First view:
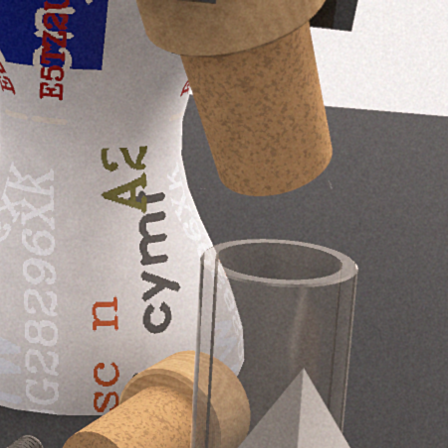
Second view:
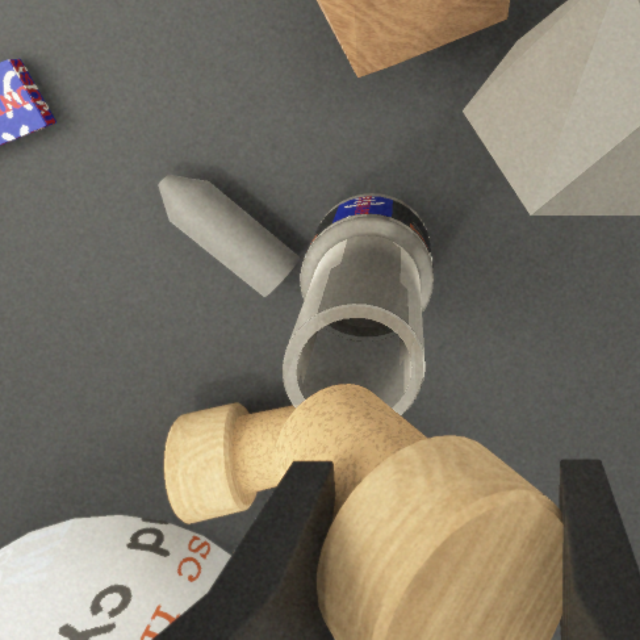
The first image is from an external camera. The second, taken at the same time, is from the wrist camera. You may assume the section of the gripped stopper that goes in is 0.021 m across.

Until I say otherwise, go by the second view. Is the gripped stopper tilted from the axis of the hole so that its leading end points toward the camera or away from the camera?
away
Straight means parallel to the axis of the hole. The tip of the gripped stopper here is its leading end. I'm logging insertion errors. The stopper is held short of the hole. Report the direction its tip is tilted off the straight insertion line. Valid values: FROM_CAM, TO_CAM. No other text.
FROM_CAM
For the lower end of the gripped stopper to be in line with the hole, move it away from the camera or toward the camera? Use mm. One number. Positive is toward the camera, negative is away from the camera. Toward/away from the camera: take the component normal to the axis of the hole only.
5
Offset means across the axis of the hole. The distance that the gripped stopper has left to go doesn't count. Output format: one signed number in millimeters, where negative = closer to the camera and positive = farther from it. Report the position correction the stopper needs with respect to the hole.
-5
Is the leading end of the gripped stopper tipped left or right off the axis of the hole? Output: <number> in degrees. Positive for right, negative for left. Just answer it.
-27.1
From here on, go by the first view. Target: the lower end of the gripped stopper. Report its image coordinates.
(274, 160)
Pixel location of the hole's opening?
(278, 260)
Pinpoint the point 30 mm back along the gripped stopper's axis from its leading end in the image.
(236, 7)
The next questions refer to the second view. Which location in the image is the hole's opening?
(354, 370)
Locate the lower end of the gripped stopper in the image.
(333, 440)
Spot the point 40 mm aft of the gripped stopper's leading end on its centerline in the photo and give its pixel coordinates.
(457, 583)
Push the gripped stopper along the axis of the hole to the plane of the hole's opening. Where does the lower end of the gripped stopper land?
(341, 391)
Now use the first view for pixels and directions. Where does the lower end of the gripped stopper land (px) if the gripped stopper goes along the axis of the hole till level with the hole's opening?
(268, 252)
